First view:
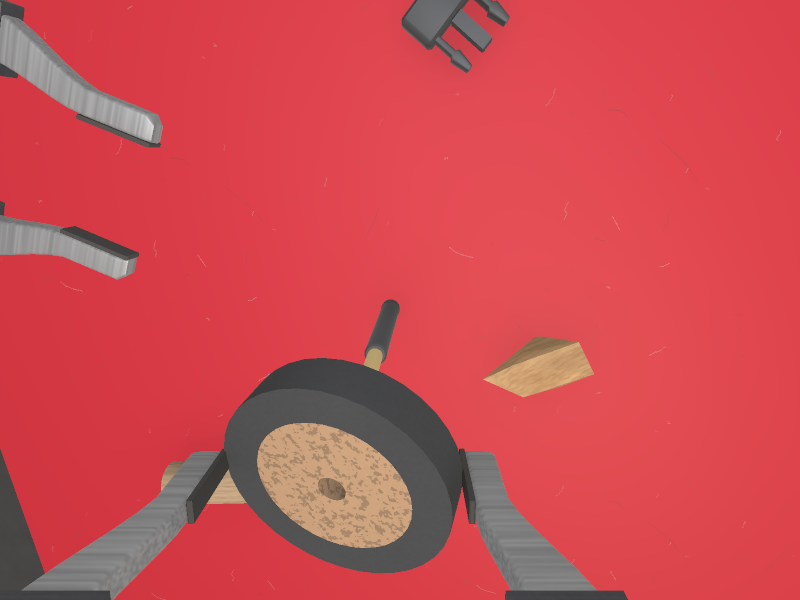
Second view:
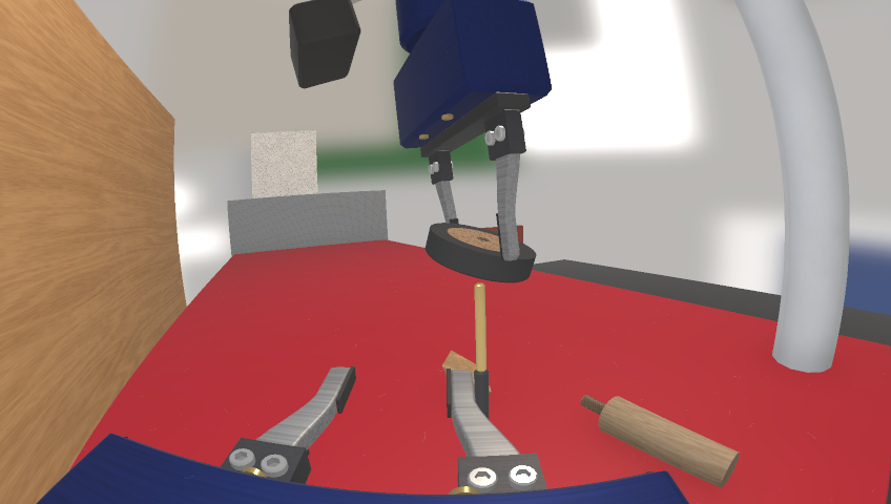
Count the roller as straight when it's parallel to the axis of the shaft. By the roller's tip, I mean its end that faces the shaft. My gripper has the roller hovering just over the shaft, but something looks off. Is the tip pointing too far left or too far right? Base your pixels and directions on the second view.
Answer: Too far left.
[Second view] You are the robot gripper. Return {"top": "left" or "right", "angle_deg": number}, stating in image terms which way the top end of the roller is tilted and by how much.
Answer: {"top": "right", "angle_deg": 16}
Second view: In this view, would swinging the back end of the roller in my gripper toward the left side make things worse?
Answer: No
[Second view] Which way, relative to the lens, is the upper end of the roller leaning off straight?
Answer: Toward the lens
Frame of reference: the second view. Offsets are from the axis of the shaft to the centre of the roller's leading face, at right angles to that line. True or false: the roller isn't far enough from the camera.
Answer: False
